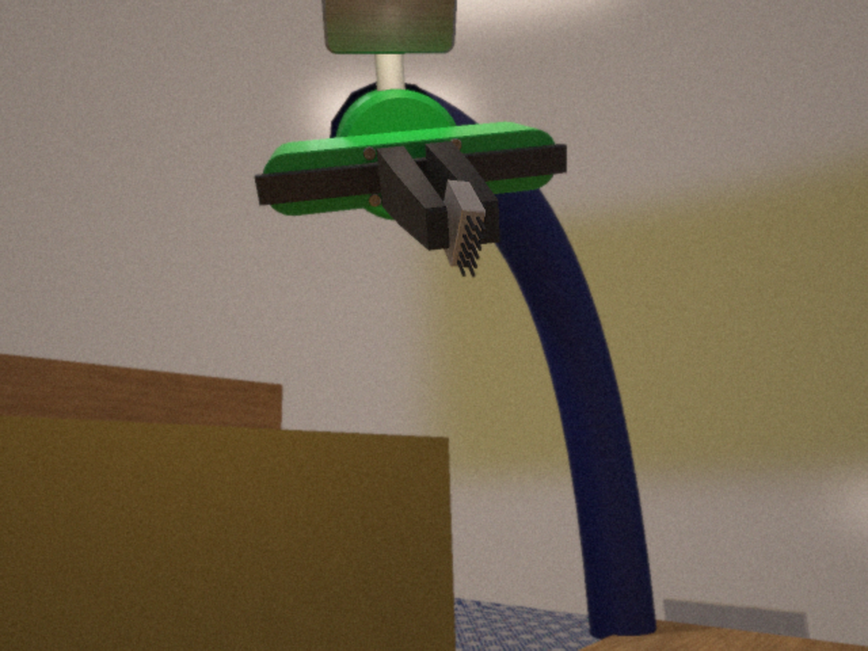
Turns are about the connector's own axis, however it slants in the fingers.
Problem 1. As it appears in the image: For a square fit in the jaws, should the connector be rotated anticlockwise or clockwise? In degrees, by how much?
11.7° anticlockwise

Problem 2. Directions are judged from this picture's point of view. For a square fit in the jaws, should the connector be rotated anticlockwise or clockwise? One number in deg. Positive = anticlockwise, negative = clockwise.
+11.7

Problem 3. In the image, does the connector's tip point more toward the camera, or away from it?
toward

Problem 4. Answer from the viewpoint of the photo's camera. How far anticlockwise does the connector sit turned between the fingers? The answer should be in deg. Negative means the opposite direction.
-11.7
